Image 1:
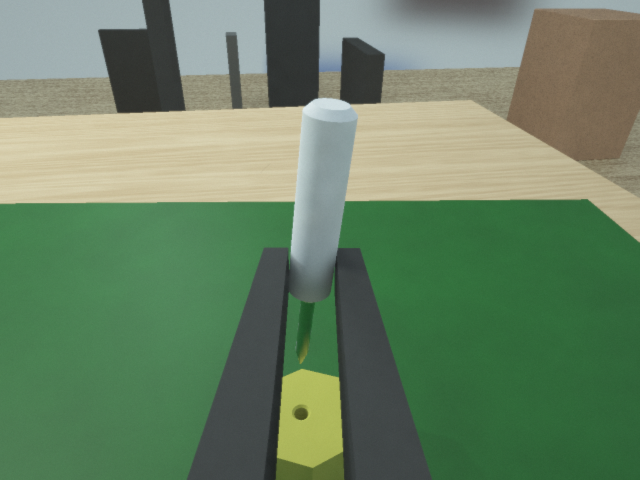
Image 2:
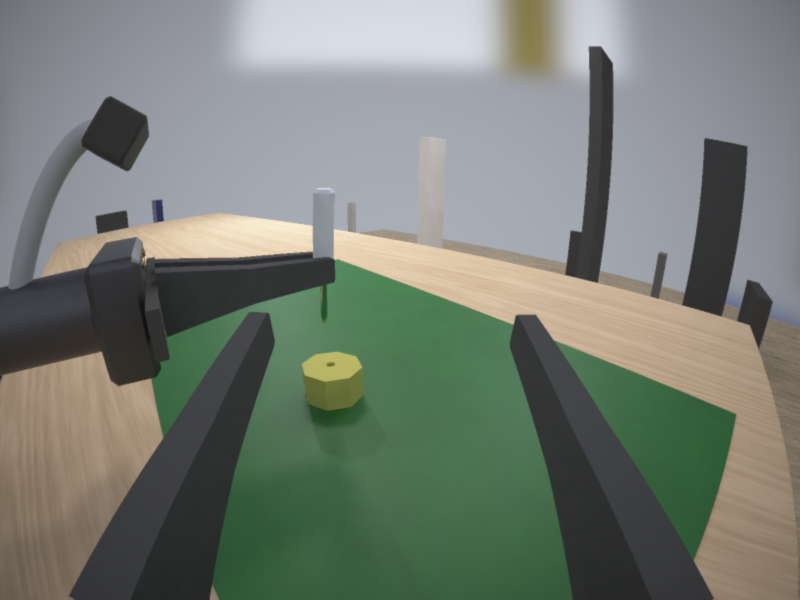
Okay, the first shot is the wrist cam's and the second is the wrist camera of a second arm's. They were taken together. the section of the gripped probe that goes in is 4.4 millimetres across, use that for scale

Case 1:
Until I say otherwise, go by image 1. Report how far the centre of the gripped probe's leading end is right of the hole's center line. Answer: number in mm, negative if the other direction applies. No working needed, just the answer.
-0.1
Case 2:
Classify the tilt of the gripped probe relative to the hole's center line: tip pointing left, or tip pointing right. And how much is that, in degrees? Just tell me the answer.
Left, 5°
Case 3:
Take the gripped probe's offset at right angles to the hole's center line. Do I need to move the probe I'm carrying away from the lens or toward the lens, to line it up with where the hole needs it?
I need to move it away from the lens.
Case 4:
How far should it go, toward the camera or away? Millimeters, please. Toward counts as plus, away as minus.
-2.5 mm
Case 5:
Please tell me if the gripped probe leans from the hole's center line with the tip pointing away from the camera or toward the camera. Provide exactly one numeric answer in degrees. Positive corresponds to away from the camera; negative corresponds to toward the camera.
1
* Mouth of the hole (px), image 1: (301,412)
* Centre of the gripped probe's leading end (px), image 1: (300,363)
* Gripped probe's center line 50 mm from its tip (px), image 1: (315,238)
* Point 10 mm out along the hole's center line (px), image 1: (301,395)
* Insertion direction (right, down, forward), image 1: [-0.02, 0.84, 0.55]
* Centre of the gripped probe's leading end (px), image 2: (324,324)
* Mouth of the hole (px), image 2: (330,364)
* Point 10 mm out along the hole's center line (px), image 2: (329,351)
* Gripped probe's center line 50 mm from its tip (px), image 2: (323,249)
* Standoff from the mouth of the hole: 30.0 mm
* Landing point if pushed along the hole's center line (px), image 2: (327,365)
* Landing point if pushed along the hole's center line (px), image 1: (301,418)
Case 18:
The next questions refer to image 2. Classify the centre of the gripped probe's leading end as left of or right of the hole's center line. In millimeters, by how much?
Left, 2.3 mm
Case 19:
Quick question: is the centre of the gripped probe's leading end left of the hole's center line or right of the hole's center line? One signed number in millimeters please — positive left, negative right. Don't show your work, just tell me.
2.3
